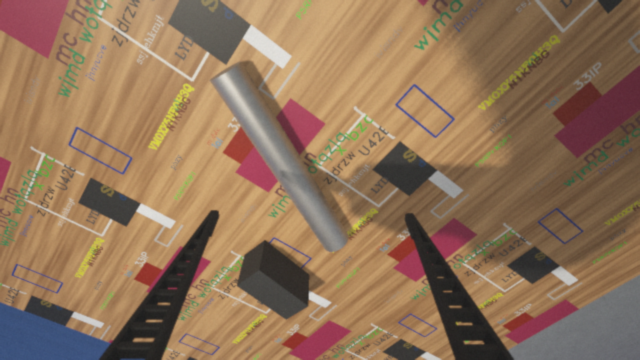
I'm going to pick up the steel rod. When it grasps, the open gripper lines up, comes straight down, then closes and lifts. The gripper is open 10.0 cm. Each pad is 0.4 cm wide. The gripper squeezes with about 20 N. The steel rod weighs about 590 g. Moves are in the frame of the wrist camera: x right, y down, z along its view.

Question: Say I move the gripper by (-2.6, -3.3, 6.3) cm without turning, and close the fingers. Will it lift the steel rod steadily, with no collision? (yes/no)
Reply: no
